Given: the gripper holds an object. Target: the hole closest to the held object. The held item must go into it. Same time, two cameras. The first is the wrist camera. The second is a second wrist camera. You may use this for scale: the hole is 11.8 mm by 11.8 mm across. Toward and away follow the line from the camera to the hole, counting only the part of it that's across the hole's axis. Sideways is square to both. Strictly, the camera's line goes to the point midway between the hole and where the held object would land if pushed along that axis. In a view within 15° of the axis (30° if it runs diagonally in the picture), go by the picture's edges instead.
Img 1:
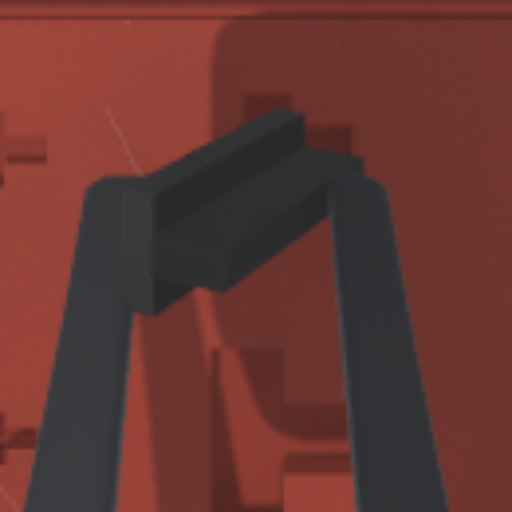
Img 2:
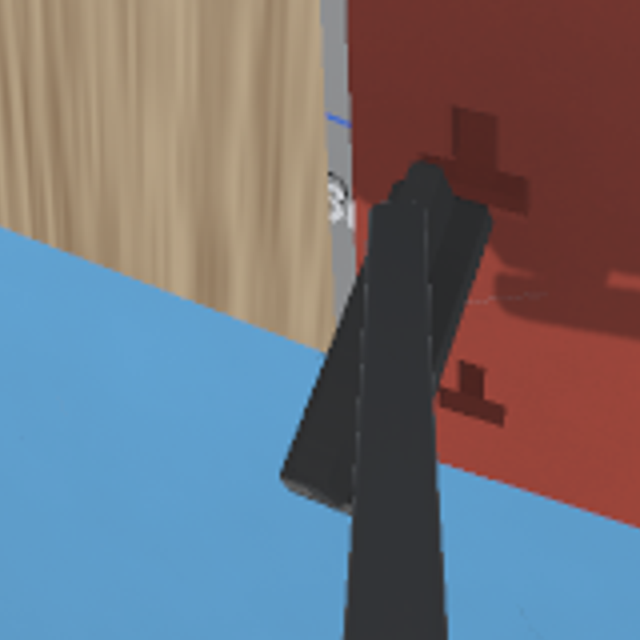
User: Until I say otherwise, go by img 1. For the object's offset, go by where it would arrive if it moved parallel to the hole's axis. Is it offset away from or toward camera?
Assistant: Toward
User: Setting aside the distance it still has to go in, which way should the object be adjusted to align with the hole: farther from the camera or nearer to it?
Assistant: Farther
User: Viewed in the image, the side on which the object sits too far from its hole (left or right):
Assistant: Right
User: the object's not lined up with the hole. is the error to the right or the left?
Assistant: to the right
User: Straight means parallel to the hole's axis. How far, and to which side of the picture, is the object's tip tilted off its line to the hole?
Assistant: 29° to the right
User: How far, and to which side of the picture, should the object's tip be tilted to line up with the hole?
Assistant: 29° to the left
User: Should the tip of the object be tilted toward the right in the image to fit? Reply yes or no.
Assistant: no
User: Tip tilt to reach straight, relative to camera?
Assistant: 8° toward the camera.
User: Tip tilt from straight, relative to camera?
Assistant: 8° away from the camera.
